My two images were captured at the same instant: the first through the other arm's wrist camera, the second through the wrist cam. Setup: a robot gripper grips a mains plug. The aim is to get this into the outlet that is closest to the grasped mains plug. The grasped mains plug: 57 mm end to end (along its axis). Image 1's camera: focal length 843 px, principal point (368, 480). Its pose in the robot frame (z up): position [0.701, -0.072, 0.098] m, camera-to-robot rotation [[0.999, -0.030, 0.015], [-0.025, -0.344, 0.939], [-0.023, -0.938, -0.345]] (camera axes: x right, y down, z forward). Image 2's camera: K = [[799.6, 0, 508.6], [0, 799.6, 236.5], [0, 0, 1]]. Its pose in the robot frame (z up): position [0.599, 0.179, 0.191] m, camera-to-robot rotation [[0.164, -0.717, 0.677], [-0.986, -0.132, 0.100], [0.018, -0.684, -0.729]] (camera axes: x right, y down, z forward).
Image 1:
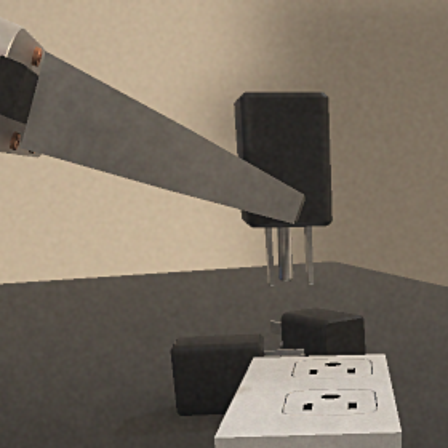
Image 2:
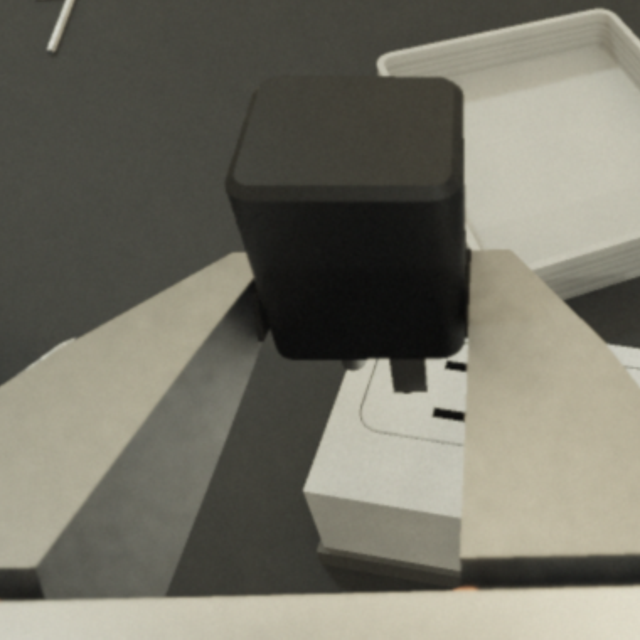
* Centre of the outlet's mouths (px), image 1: (332, 368)
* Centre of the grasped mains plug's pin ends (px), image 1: (288, 282)
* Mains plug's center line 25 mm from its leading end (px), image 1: (284, 203)
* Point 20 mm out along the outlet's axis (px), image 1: (330, 308)
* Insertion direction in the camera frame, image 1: [0.02, 0.94, 0.34]
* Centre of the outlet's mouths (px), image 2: (433, 386)
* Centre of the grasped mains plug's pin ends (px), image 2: (385, 361)
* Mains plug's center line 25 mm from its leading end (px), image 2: (372, 275)
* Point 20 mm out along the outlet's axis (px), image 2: (428, 334)
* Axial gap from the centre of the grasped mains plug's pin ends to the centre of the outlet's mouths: 28 mm
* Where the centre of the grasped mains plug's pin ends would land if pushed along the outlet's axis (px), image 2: (398, 436)
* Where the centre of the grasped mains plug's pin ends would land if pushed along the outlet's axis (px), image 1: (293, 366)

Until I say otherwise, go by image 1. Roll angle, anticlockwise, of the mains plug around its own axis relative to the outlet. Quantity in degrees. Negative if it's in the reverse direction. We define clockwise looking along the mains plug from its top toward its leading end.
11.1

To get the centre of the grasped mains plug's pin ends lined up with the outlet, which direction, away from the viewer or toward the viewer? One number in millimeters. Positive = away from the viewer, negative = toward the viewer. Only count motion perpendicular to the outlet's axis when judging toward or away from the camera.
-5

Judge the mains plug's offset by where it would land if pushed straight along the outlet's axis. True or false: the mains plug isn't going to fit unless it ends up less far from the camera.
True

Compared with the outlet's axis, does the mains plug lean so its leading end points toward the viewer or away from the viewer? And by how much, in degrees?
0.4° away

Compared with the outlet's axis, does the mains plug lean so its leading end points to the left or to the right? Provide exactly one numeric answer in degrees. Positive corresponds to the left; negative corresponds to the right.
0.3

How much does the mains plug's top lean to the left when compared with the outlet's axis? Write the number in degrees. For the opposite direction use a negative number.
-0.3
